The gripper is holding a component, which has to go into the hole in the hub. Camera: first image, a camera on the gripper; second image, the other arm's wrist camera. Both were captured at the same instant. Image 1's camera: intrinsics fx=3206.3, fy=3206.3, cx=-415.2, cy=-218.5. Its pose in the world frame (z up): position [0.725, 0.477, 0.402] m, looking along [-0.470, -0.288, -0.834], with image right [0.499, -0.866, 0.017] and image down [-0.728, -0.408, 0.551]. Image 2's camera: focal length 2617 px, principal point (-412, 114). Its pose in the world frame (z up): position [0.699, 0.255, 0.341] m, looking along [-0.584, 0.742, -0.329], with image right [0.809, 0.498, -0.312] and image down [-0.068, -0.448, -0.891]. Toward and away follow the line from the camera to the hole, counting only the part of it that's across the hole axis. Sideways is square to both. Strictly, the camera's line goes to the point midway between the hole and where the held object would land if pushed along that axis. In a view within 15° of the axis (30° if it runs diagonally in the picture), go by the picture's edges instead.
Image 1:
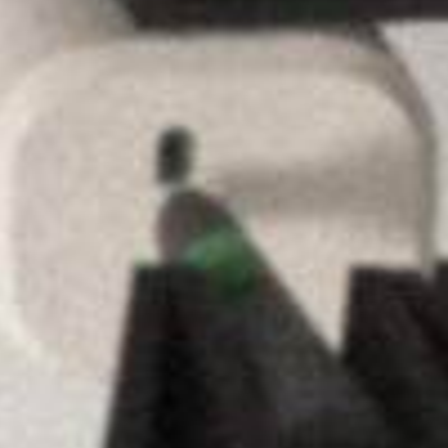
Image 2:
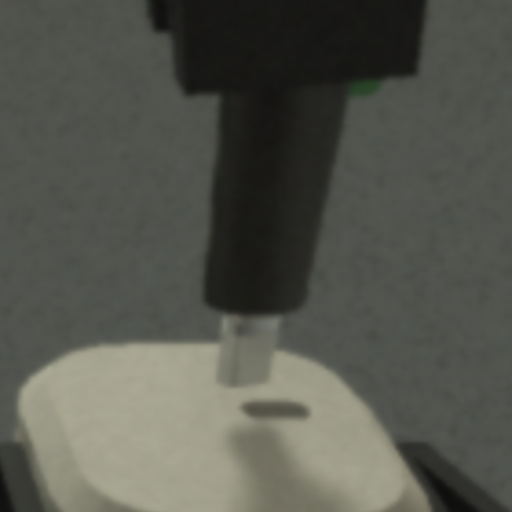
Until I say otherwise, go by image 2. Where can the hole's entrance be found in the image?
(276, 410)
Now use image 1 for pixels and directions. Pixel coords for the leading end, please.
(181, 208)
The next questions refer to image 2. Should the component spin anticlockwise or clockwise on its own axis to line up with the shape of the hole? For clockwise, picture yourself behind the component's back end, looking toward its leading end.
clockwise
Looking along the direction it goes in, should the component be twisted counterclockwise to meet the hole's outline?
No.
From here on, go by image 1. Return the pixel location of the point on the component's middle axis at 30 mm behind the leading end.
(301, 425)
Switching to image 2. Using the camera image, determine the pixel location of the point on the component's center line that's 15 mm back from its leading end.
(276, 148)
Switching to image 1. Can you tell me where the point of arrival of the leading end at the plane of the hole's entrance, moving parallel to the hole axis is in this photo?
(175, 195)
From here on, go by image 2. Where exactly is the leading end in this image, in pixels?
(242, 380)
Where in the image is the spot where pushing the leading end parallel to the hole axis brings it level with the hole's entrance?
(239, 409)
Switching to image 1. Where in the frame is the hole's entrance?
(177, 160)
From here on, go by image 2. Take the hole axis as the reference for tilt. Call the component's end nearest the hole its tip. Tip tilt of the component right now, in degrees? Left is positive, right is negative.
+2.9°
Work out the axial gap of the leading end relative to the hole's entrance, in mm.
2 mm
